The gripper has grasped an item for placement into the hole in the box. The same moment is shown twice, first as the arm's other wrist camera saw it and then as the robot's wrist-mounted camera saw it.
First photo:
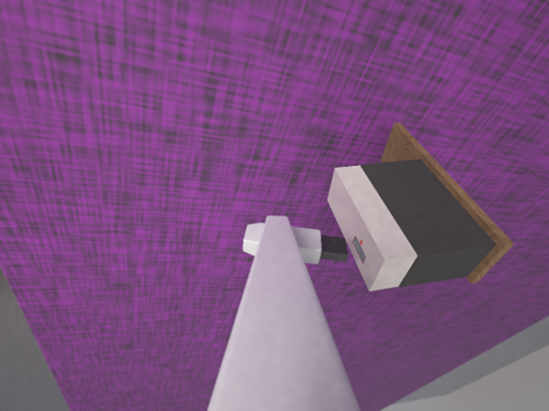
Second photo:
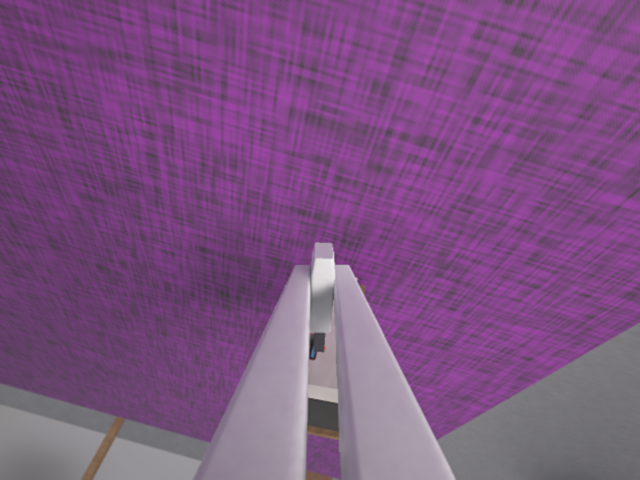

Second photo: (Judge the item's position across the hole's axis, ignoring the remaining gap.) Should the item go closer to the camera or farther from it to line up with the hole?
Farther

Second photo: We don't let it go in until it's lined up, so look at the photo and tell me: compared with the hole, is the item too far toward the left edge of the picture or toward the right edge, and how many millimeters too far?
Toward the right edge, 3 mm

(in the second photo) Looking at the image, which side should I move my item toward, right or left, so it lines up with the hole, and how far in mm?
Left, 3 mm

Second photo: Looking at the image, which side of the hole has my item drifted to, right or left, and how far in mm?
Right, 3 mm

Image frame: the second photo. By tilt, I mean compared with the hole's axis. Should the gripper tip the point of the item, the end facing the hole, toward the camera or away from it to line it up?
Away from it

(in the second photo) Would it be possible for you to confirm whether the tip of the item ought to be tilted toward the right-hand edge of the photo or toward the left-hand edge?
It ought to be tilted toward the right-hand edge.

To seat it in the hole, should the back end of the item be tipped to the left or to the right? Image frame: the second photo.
left

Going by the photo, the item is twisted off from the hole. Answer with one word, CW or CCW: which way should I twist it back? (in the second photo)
CW

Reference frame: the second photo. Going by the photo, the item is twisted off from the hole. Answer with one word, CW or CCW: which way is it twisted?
CCW

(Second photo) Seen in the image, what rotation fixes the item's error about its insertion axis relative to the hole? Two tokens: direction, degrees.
clockwise 11.4
